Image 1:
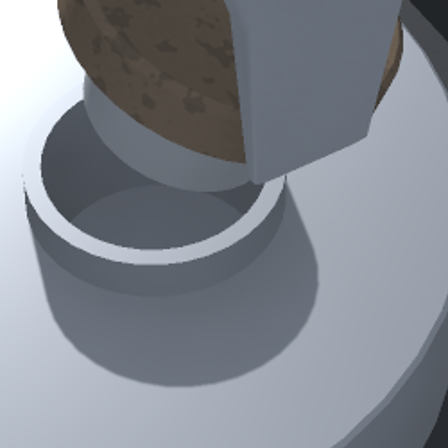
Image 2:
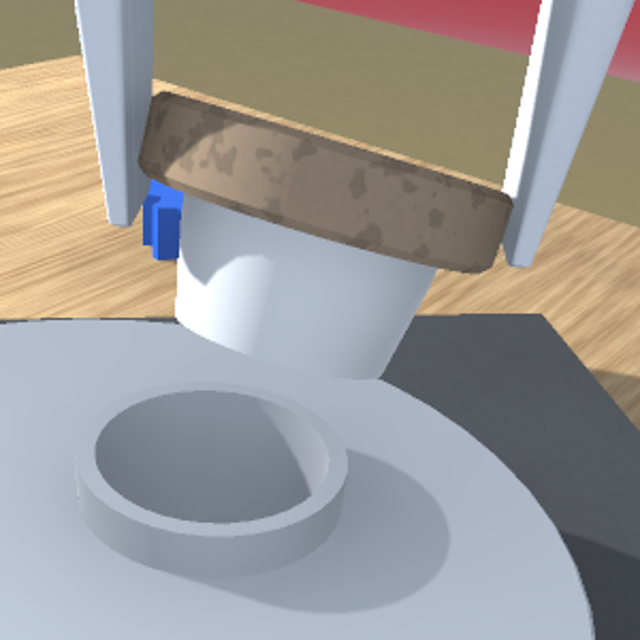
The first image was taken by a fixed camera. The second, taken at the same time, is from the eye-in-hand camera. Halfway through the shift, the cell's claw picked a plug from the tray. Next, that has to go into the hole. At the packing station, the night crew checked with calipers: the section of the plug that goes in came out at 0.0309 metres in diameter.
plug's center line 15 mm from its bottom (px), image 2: (314, 220)
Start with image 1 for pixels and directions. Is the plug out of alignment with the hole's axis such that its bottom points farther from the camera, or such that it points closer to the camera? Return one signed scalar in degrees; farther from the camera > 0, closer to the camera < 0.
1.4
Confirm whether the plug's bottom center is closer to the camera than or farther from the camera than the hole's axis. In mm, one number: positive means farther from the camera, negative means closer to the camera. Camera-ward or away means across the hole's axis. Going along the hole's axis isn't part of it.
-6.7
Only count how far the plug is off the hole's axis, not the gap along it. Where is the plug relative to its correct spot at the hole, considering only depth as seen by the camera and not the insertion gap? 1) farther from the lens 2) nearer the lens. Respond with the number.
2
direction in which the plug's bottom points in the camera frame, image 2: [-0.27, 0.90, 0.34]
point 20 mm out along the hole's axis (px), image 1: (150, 59)
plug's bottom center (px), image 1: (180, 110)
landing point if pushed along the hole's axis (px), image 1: (182, 197)
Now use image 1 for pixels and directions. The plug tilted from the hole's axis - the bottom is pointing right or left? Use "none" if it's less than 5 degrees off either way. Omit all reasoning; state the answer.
left
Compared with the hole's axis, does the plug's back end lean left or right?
right
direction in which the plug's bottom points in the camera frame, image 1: [-0.31, 0.69, 0.66]
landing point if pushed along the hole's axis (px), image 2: (269, 456)
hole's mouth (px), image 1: (154, 161)
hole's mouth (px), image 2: (212, 450)
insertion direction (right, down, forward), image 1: [0.04, 0.73, 0.68]
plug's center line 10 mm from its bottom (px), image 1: (205, 60)
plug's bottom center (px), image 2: (279, 341)
